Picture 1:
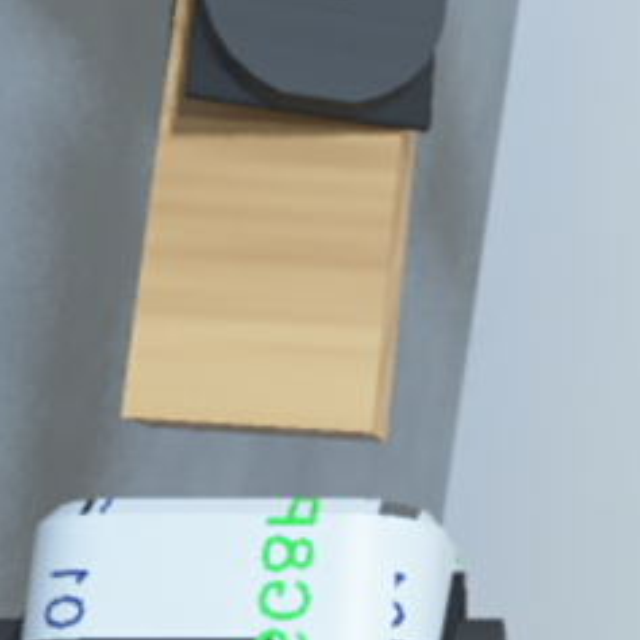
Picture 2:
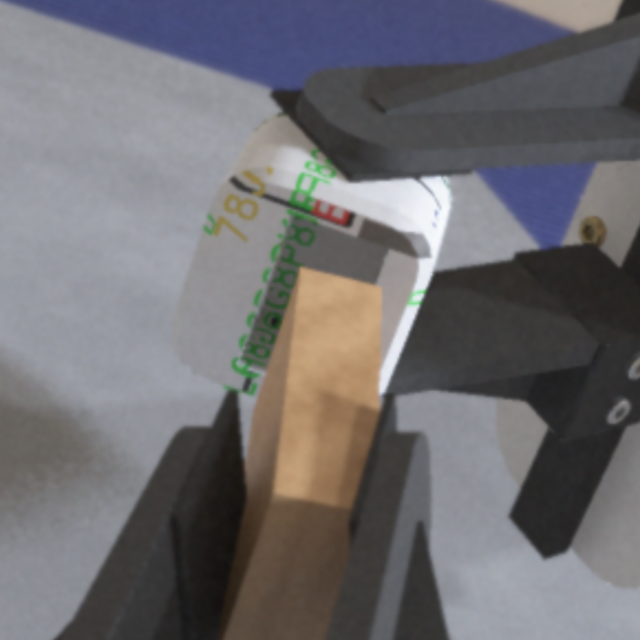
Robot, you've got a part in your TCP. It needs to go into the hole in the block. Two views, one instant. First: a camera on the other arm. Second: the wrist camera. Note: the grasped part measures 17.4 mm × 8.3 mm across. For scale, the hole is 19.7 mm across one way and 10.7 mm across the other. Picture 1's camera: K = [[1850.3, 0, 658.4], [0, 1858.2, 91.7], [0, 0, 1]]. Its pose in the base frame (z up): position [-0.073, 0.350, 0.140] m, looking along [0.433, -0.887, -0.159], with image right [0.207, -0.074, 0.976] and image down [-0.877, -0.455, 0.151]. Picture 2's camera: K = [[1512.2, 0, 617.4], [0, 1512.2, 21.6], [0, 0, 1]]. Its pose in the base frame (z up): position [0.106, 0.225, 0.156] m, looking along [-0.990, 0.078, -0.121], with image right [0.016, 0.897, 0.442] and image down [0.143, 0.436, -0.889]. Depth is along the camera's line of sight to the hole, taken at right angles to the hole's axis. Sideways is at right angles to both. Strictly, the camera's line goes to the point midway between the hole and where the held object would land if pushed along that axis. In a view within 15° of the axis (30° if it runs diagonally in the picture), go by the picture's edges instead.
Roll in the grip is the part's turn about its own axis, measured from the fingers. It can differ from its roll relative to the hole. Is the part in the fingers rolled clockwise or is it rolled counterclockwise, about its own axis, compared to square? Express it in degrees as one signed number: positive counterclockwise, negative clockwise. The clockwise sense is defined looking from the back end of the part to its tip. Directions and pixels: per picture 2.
-20
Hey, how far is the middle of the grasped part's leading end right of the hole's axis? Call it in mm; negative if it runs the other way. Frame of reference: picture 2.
2
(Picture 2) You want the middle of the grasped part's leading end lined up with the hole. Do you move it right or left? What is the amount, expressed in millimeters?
2 mm left
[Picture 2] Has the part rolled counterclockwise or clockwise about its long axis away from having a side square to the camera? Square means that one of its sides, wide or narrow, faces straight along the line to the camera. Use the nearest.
Clockwise
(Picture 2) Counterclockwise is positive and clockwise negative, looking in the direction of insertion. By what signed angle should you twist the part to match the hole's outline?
-2°
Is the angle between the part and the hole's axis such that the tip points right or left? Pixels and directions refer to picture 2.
Left
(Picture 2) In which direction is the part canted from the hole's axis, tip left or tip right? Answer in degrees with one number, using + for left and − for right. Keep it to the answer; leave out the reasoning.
9
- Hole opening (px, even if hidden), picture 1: (259, 525)
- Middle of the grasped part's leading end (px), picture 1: (257, 429)
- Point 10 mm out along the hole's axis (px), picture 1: (271, 387)
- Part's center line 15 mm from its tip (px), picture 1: (281, 223)
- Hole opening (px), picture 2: (311, 308)
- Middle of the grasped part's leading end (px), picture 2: (316, 349)
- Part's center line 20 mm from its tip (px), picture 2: (305, 471)
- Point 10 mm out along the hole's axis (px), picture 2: (290, 360)
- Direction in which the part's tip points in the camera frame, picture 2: [-0.14, -0.34, 0.93]
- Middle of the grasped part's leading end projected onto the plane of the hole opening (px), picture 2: (329, 316)
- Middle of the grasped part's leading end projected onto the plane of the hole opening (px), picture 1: (249, 520)
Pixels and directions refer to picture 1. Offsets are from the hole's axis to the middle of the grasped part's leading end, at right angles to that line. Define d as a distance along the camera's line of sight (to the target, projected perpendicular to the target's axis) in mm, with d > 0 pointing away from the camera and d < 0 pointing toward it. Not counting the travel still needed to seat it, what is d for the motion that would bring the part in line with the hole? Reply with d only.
2
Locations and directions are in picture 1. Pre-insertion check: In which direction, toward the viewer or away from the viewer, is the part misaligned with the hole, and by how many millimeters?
Toward the viewer, 2 mm
